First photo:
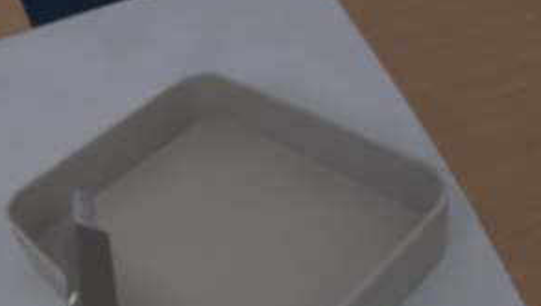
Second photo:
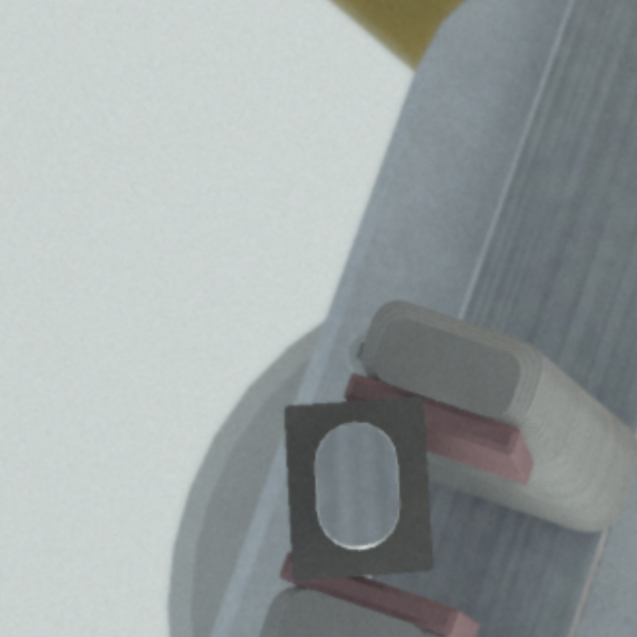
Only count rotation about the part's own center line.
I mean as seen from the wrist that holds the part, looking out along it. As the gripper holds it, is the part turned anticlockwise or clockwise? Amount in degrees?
23 degrees clockwise
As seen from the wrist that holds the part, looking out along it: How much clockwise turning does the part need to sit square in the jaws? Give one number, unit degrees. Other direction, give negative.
-23
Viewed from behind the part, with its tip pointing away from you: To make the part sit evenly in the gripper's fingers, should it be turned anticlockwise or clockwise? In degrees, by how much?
23 degrees anticlockwise
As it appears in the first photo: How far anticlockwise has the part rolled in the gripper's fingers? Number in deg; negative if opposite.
-23
